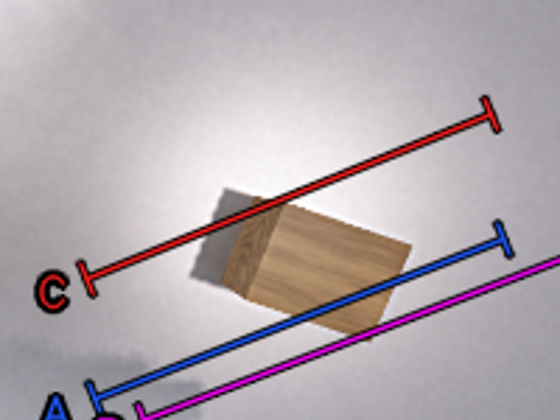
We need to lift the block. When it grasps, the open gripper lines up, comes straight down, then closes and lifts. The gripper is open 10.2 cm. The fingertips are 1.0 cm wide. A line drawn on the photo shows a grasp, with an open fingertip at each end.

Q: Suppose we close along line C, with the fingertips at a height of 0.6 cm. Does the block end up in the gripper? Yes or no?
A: No
